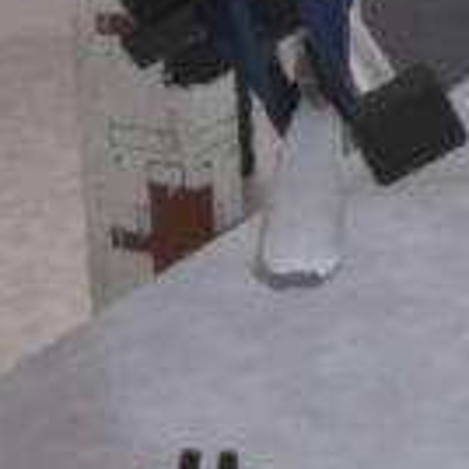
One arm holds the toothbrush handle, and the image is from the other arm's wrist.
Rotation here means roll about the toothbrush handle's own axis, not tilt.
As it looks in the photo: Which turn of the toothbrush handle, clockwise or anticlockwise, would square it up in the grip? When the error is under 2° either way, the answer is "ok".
Anticlockwise
